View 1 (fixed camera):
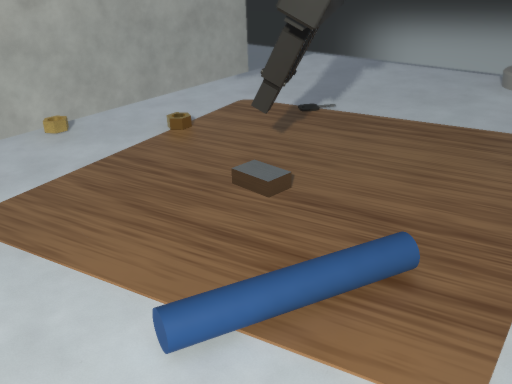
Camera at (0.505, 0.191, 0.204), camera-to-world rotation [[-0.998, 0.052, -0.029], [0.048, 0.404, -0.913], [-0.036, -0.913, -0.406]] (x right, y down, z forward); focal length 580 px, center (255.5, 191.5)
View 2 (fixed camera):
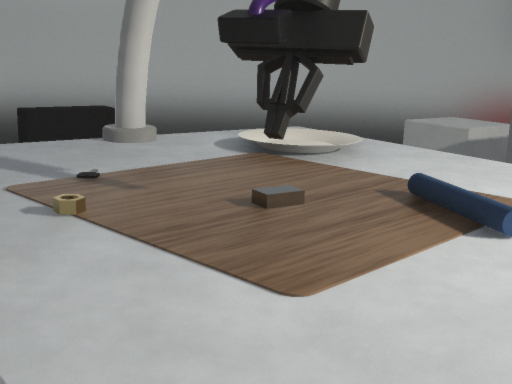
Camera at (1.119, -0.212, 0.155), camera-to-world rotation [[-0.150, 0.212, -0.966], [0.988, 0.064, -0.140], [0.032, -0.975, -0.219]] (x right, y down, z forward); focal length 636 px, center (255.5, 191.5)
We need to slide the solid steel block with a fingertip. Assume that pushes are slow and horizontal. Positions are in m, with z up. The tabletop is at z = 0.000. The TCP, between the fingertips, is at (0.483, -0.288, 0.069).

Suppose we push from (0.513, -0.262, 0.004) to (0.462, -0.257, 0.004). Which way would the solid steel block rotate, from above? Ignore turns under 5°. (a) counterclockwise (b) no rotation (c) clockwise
a
